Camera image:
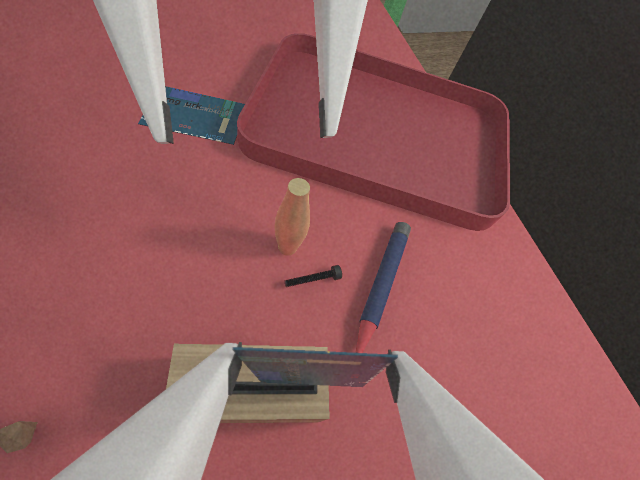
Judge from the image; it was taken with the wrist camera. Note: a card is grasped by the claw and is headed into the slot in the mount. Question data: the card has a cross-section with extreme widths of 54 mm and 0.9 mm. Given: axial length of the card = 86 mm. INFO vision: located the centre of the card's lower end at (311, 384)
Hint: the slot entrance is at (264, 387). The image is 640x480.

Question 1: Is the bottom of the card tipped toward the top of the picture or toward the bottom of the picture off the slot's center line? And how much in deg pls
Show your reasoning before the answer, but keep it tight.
Bottom at (311, 384)
50 mm back along its center line: (313, 369)
If it were straight, that would be at (329, 367)
The difference has a component of 2.6 px toward the bottom of the picture
At about 2.53 px/mm, that's 2.6 / 2.53 = 1.0 mm
Its top leans asin(1.0 / 50) = 1° that way, so its bottom points toward the top of the picture
Final answer: Up, 1°
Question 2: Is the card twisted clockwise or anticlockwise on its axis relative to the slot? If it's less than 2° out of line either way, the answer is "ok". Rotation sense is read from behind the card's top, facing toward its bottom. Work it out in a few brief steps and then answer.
Across its bottom, its midline runs from (263, 381) to (359, 386)
Matched to the slot, that would run from (263, 384) to (359, 383)
So it's rolled about 3° clockwise
Final answer: Clockwise
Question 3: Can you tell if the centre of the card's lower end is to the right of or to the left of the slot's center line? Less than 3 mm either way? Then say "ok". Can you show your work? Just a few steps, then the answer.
Bottom at (311, 384), slot at (264, 387)
Gap along the axis ≈ 12.4 mm
Pushed straight in, it lands at (308, 387)
Its miss has a component of 44.3 px to the right
Scale that way ≈ 1.8 px/mm
Offset = 44.3 / 1.8 = 24.6 mm
Final answer: Right
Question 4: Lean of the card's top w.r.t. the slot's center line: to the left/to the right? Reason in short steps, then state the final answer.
Bottom at (311, 384)
50 mm back along its center line: (313, 369)
If it were straight, that would be at (329, 367)
The difference has a component of 15.6 px to the left
At about 2.39 px/mm, that's 15.6 / 2.39 = 6.5 mm
Its top leans asin(6.5 / 50) = 7° that way, so its bottom points to the right
Final answer: Left
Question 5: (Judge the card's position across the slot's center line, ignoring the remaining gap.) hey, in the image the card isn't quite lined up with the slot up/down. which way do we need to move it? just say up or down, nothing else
down
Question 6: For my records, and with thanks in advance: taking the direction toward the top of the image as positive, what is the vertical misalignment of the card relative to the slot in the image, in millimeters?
+0.8 mm
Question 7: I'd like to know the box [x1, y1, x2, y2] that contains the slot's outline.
[212, 385, 313, 390]
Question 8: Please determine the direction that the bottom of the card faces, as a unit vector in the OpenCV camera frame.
[-0.03, 0.47, 0.88]
